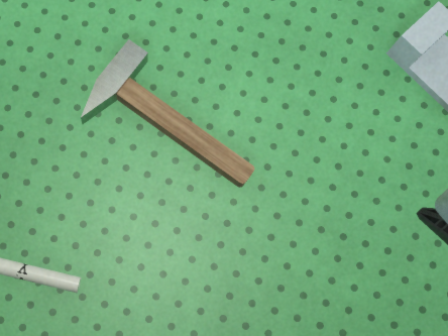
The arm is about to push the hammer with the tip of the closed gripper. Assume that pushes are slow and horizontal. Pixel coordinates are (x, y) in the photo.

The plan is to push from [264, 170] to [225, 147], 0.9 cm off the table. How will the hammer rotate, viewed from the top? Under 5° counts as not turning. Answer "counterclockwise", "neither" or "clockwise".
neither
